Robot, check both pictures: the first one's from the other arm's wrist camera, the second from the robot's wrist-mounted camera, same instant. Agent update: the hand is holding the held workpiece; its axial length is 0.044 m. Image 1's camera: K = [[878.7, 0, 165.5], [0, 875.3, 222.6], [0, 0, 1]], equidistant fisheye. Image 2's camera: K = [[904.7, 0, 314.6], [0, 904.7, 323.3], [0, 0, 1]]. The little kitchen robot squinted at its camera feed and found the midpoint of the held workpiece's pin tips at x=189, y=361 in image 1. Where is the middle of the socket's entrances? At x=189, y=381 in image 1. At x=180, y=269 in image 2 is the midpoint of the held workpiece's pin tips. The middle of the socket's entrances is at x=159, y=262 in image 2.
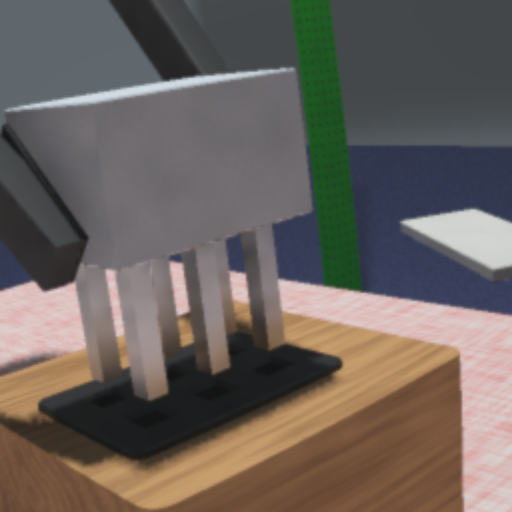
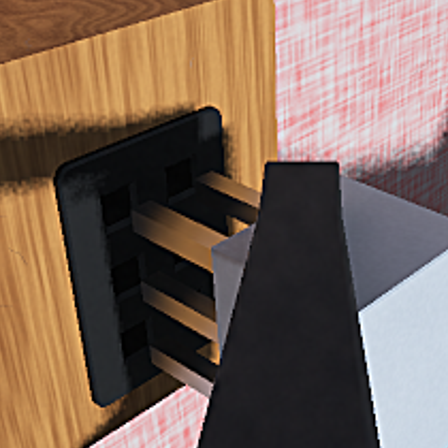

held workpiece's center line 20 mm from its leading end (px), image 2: x=275, y=319
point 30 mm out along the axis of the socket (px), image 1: x=163, y=200
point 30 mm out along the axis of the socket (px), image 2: x=303, y=339
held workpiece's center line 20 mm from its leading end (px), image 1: x=172, y=240
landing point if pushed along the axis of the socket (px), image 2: x=164, y=260
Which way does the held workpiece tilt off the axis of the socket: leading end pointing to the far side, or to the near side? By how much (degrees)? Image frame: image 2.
0°
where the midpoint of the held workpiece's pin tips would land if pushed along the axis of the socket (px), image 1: x=192, y=382
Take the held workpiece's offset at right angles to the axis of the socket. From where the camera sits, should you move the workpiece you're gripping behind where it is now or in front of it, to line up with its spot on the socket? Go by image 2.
In front
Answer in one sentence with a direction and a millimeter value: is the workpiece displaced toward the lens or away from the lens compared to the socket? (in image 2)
It is displaced 1 mm away from the lens.
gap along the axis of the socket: 4 mm
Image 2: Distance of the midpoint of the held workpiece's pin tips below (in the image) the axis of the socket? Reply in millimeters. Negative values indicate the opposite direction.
-1
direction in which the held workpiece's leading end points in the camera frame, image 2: [-0.76, -0.39, 0.53]
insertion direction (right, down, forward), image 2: [-0.76, -0.39, 0.53]
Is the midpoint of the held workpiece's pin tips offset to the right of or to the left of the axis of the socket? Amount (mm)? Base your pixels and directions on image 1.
0 mm
